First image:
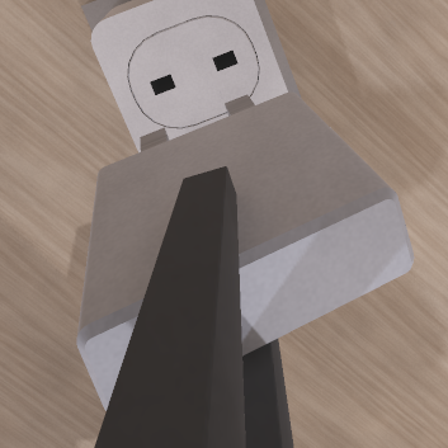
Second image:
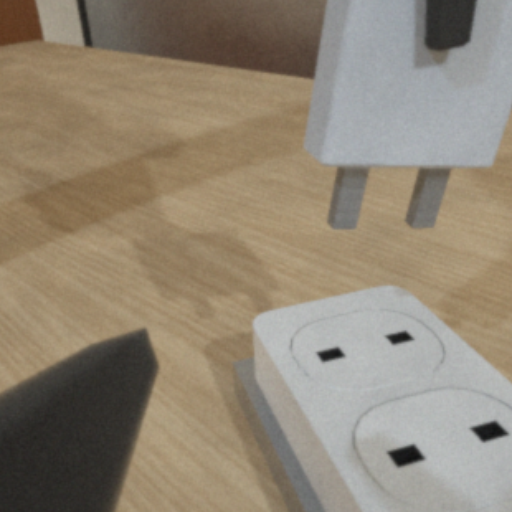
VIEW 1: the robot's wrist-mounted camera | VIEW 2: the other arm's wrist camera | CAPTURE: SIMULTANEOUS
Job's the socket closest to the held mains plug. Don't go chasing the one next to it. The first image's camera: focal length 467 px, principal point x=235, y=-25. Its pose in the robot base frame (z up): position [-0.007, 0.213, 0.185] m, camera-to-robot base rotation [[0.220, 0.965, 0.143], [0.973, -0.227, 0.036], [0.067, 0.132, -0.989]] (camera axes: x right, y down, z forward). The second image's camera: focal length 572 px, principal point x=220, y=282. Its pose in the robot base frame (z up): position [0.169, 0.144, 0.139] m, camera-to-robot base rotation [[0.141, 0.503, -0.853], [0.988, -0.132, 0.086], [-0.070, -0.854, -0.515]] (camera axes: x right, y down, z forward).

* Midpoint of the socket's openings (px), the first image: x=194, y=72
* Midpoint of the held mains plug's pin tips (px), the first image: x=197, y=121
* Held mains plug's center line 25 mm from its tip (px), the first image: x=214, y=172
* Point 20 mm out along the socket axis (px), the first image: x=192, y=96
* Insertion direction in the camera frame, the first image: [-0.07, -0.13, 0.99]
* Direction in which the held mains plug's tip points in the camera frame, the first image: [-0.22, -0.10, 0.97]
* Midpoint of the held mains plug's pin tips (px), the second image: x=380, y=226
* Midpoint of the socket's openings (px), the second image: x=365, y=346
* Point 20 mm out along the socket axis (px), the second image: x=370, y=287
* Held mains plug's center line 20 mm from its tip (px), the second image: x=399, y=150
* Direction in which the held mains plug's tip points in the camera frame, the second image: [-0.09, 0.86, 0.50]
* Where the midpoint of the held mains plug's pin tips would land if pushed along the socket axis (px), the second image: x=370, y=344
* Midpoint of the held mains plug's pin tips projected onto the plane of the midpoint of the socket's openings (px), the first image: x=198, y=71
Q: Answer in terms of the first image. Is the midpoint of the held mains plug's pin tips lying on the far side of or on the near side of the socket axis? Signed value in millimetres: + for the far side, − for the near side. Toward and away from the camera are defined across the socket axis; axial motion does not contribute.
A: -0.7
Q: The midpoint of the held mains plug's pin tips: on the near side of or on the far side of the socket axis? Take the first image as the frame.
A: Near side
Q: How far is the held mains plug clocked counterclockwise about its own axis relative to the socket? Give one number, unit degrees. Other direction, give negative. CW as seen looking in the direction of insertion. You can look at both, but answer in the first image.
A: -3.1
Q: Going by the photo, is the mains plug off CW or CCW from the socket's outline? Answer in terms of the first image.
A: It's off 3.1° CW.
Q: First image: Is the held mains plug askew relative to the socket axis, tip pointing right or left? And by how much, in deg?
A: 8.8 deg left
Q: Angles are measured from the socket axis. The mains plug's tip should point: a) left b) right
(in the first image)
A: b
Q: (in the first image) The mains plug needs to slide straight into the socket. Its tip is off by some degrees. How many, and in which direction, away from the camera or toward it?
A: 2.2 degrees, away from the camera.
